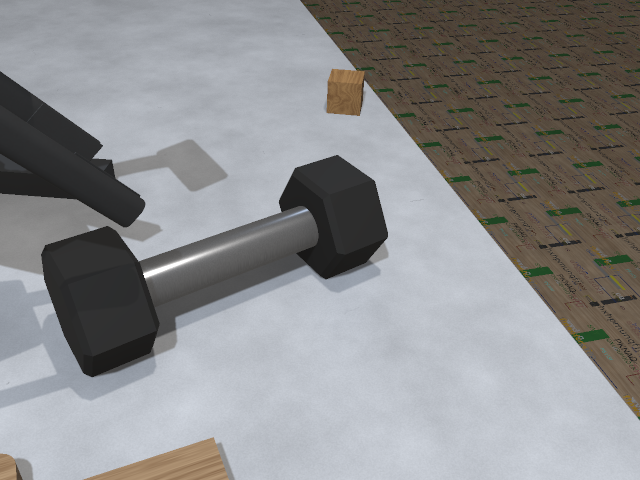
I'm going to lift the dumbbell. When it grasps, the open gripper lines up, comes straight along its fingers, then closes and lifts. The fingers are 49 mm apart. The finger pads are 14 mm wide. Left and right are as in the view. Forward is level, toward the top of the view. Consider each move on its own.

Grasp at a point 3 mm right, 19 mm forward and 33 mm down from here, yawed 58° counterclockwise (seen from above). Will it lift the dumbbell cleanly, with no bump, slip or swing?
No

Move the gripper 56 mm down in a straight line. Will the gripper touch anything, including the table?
Yes.

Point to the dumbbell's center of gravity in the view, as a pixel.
(226, 255)

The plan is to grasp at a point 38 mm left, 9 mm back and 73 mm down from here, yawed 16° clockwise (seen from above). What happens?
It slips out as the fingers close.

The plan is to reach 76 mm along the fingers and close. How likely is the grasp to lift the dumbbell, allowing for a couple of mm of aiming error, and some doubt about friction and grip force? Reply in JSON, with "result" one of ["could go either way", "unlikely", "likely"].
{"result": "could go either way"}

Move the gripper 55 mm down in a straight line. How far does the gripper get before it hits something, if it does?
About 36 mm

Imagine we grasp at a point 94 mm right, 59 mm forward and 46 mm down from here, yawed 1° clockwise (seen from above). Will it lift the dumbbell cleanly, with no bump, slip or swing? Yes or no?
No

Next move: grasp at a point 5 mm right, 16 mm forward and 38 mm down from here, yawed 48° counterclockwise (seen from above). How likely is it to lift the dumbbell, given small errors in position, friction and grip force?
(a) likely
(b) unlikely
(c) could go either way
b

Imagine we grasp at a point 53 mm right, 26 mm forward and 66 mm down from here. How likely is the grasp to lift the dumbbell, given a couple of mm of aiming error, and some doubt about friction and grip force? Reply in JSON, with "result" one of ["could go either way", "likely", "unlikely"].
{"result": "likely"}
